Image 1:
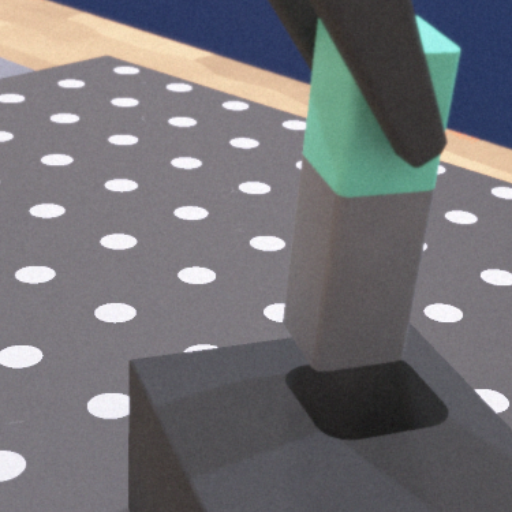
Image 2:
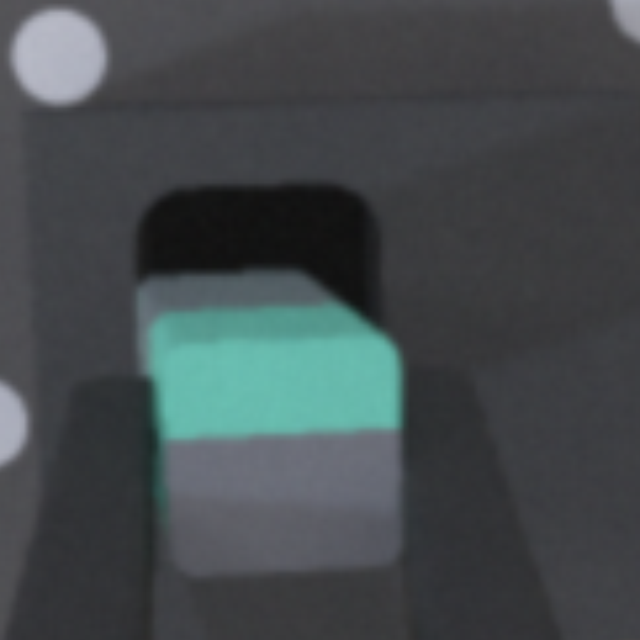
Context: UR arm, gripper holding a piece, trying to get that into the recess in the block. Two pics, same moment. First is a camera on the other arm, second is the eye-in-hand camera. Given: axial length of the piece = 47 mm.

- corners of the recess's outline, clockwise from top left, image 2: x=132, y=188, x=379, y=180, x=385, y=424, x=142, y=432
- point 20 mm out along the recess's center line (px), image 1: x=379, y=275
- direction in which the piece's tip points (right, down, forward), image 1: [-0.12, 0.86, 0.50]
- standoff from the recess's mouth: 9 mm
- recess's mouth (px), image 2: x=260, y=307
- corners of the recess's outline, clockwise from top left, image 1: x=276, y=369, x=397, y=351, x=460, y=421, x=329, y=445
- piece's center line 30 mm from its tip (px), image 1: x=370, y=154
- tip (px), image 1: x=342, y=338
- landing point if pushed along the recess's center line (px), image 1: x=337, y=388
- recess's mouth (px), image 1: x=365, y=394
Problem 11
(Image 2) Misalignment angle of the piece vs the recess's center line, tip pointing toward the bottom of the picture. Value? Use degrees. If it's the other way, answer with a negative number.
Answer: 0
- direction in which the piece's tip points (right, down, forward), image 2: [-0.11, -0.13, 0.98]
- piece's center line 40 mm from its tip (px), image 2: x=273, y=438
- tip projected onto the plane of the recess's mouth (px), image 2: x=229, y=349
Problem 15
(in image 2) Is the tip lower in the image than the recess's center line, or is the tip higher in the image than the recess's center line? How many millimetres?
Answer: lower, 4 mm
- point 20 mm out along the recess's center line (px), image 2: x=260, y=335
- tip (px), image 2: x=227, y=362
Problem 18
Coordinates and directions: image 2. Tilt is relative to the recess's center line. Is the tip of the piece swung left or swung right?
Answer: It's swung left.
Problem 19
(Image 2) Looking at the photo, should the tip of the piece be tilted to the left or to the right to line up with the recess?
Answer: To the right.
